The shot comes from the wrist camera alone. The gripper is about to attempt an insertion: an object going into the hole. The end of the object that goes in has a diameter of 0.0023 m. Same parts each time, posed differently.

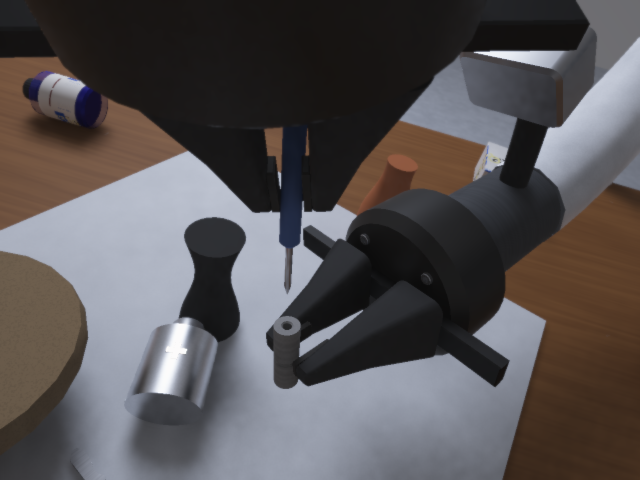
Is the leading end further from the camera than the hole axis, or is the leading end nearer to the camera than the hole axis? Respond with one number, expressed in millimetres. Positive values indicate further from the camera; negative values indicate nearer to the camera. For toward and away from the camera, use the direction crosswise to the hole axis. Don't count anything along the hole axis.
0

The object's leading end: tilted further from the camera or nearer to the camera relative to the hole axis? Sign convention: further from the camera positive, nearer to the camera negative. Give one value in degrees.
-1

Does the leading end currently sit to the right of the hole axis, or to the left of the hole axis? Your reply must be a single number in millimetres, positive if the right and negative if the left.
0

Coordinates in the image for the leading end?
[287, 294]

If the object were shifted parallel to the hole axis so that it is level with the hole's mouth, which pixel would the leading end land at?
[286, 325]

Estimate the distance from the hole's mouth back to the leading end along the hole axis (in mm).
14

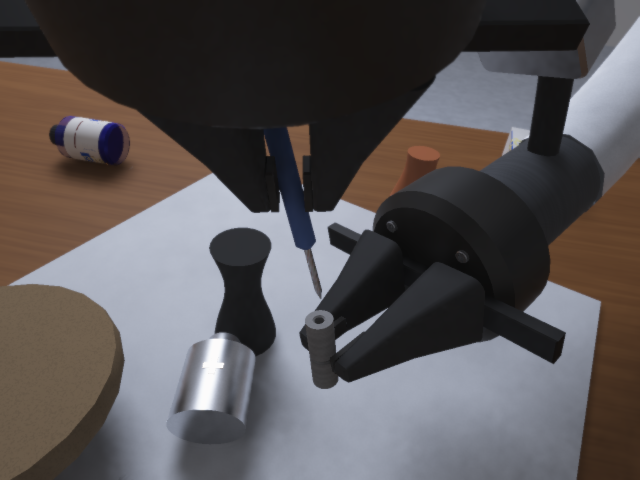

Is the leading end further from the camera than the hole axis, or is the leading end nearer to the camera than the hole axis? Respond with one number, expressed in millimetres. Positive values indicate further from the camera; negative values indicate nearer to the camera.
1

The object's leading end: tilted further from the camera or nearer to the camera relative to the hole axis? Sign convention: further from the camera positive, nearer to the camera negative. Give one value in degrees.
-4

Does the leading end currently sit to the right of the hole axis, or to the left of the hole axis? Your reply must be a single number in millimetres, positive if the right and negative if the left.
1

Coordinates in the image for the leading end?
[320, 298]

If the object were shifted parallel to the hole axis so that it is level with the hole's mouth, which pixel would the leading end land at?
[322, 317]

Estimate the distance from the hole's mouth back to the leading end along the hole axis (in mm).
8

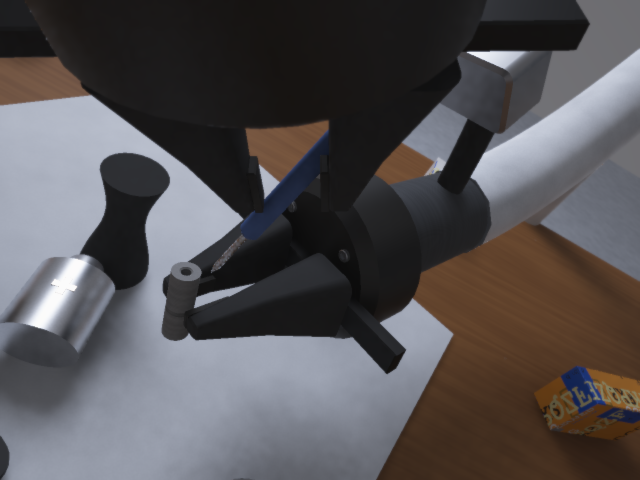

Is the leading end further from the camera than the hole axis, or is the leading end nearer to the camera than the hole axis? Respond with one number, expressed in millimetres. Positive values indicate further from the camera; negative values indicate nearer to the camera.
-1

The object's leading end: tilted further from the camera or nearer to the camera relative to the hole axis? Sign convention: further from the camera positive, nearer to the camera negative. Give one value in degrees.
3

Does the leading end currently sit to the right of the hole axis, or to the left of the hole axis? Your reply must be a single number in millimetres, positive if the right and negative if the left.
8

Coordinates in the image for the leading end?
[211, 272]

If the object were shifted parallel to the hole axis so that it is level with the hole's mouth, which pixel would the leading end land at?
[210, 276]

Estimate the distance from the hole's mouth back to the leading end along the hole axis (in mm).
2

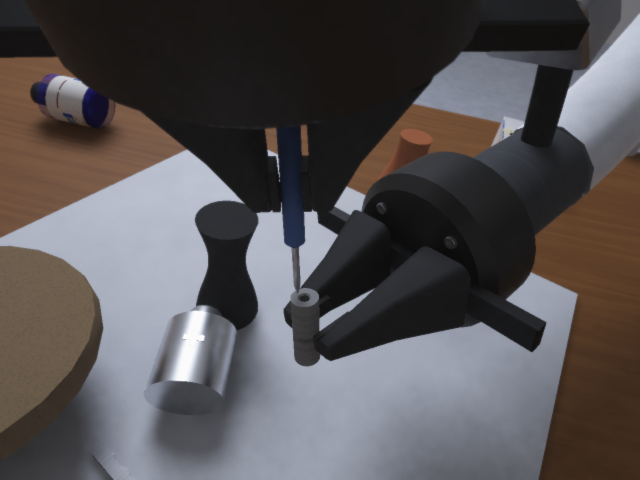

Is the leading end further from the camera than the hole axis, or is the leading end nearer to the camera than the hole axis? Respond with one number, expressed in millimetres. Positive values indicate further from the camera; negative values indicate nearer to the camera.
2

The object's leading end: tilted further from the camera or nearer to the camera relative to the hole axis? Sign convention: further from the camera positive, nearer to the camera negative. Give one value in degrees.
0

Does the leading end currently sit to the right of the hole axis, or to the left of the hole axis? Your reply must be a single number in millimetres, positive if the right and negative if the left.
-2

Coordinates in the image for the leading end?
[297, 293]

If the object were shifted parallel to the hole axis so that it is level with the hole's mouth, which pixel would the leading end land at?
[297, 293]

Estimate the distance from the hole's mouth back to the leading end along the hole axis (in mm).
0
